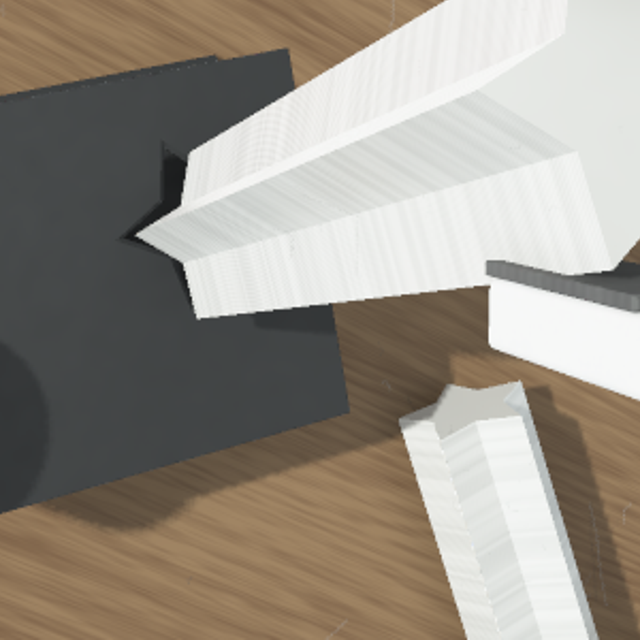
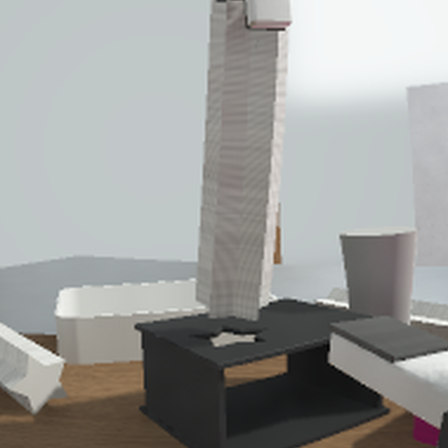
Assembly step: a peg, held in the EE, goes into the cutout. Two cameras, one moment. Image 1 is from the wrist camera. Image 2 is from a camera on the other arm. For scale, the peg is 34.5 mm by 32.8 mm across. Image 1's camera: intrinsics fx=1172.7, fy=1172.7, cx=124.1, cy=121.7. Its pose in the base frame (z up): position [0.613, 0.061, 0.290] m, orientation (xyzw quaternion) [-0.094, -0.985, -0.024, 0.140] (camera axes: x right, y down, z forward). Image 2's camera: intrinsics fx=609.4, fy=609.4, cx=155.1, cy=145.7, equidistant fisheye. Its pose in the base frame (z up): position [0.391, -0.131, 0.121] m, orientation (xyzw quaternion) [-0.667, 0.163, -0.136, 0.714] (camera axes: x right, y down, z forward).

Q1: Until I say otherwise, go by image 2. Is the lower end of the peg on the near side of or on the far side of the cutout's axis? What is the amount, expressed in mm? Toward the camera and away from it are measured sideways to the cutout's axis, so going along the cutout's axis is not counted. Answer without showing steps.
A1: Far side, 2 mm

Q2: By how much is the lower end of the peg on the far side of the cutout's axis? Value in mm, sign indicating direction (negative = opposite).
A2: 2

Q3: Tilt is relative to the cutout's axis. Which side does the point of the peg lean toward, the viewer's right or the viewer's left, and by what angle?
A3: The viewer's left, 7°

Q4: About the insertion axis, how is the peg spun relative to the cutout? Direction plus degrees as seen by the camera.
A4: CW 12°

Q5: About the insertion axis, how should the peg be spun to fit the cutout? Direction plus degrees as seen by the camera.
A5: CCW 12°

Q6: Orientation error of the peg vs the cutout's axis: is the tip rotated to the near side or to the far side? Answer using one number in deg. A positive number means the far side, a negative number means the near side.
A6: 11
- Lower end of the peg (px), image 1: [219, 234]
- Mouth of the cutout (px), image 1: [203, 220]
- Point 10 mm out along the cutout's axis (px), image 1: [219, 225]
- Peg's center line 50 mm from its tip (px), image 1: [311, 203]
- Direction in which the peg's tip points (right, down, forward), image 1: [-0.23, 0.19, 0.95]
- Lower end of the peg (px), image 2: [232, 307]
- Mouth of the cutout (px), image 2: [231, 335]
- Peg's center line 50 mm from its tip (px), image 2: [240, 201]
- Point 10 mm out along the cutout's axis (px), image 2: [230, 314]
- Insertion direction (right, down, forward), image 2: [0.05, 1.00, -0.06]
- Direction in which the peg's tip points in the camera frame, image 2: [-0.04, 0.99, 0.14]
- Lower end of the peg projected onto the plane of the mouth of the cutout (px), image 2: [233, 334]
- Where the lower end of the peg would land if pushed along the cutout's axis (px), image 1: [197, 227]
